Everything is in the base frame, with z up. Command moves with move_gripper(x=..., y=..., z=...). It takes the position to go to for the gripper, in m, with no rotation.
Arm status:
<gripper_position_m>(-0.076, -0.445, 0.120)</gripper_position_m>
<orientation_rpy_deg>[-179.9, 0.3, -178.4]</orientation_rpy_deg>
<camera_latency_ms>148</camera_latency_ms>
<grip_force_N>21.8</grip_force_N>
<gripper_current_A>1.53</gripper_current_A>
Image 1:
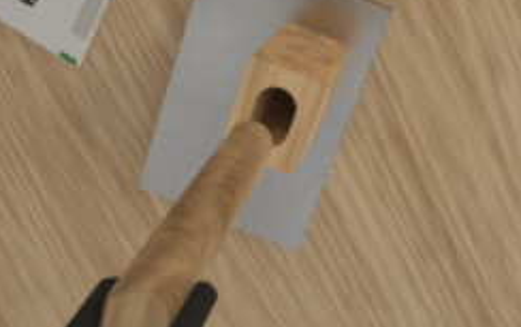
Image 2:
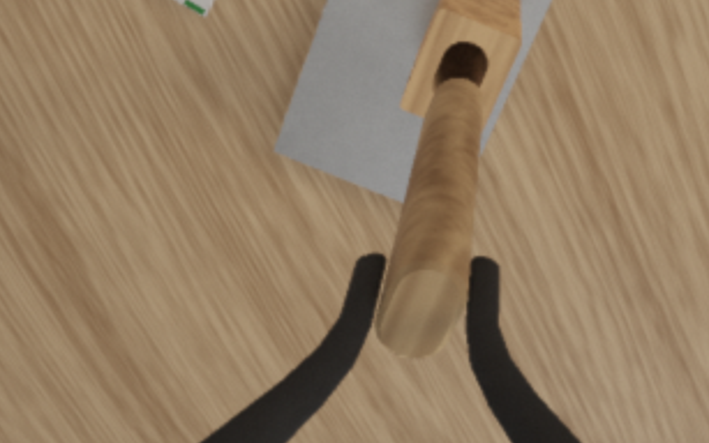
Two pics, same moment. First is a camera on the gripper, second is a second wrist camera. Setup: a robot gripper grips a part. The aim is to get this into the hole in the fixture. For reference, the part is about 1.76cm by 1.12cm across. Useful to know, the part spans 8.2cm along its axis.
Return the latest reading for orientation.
[-179.9, 0.3, -178.4]
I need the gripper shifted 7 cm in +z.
move_gripper(x=-0.076, y=-0.445, z=0.190)
